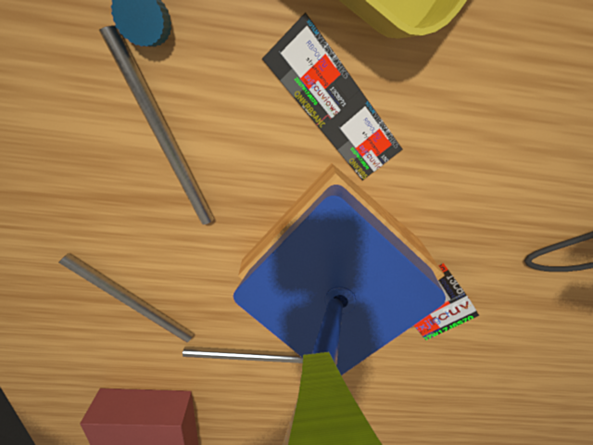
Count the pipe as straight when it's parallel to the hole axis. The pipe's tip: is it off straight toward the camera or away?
Away, by 20°.
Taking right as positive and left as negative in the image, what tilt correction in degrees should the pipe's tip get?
-2°
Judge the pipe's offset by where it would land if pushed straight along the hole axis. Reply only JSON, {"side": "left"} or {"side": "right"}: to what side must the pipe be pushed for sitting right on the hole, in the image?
{"side": "right"}
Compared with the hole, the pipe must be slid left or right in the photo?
Right
